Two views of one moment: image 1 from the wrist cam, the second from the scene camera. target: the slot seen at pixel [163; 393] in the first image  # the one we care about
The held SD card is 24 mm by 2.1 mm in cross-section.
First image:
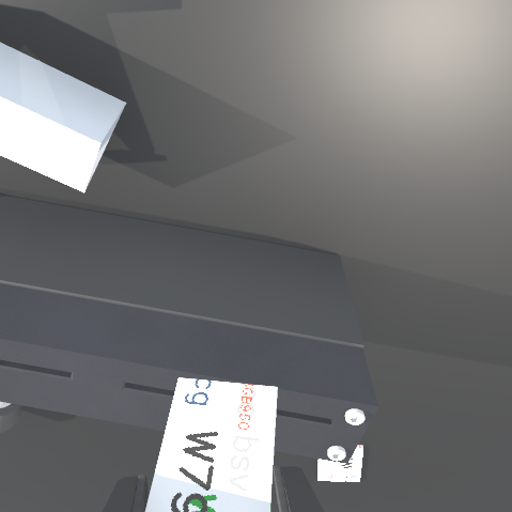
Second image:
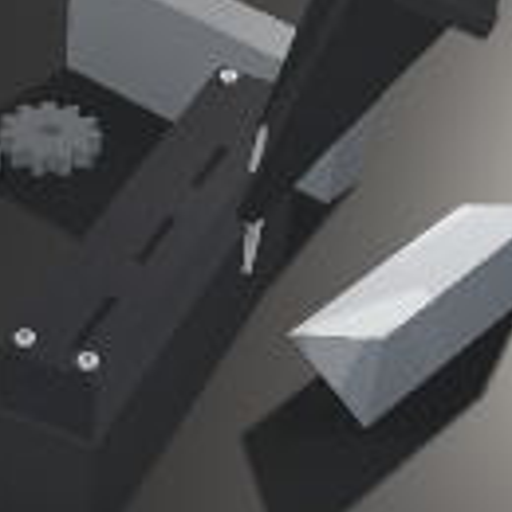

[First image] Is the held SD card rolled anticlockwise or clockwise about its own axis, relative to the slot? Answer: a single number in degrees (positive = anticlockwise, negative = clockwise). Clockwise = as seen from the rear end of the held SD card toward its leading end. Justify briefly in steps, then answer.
Across its leading end, its midline runs from [179, 379] to [277, 389]
Matched to the slot, that would run from [179, 372] to [276, 396]
So it's rolled about 14° anticlockwise
=> 14
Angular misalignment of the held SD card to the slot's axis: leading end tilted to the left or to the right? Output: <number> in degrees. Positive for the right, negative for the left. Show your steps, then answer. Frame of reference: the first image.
Leading end at [227, 384]
20 mm back along its center line: [214, 467]
If it were straight, that would be at [223, 464]
The difference has a component of 8.6 px to the left
At about 4.83 px/mm, that's 8.6 / 4.83 = 1.8 mm
Its rear end leans asin(1.8 / 20) = 5° that way, so its leading end points to the right
=> 5
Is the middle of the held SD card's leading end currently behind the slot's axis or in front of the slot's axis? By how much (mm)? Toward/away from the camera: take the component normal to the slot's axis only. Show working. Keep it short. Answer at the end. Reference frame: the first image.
The first image: leading end at [227, 384], slot at [163, 393]
The second image: leading end at [252, 249], slot at [156, 238]
Let g be the gap along the axis, d the offset away from the first image's camera, and s the offset to the right in the first image
s ≈ 17.1 mm
In the first image it looks -4.4 mm out along the axis: 0.79 g + 0.61 d - 0.04 s = -4.4
In the second image it looks 26.1 mm across the axis (right is positive): -0.96 d - 0.28 s = 26.1
Solving: g = 20.1 mm, d = -32.2 mm
=> in front, 32.2 mm
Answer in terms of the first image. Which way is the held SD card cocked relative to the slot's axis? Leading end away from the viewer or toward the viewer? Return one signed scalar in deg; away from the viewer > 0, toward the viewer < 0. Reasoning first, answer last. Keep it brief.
If it were straight, the held SD card would be seen about 51° from end-on
It's seen about 55° from end-on
Its rear end leans 55 - 51 = 4° away from the viewer, so its leading end points toward the viewer
=> -4
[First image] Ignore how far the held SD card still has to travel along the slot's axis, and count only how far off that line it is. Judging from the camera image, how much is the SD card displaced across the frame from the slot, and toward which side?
17.1 mm toward the right
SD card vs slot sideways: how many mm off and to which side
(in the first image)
17.1 mm, right
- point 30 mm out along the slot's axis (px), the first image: [145, 491]
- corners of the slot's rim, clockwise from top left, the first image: [124, 383], [202, 397], [201, 402], [123, 388]
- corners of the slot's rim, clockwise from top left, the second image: [168, 214], [177, 217], [143, 263], [134, 260]
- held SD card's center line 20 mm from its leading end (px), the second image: [256, 186]
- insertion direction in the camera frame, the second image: [0.00, 0.80, 0.60]
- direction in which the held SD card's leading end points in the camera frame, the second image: [0.03, 0.86, 0.51]
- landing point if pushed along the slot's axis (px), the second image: [244, 304]
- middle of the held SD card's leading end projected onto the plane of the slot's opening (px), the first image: [229, 324]
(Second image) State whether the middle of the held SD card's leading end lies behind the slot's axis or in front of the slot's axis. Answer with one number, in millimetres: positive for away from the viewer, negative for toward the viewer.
-24.7
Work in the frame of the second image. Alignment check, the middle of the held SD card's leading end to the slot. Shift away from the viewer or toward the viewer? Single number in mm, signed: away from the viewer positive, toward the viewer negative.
24.7
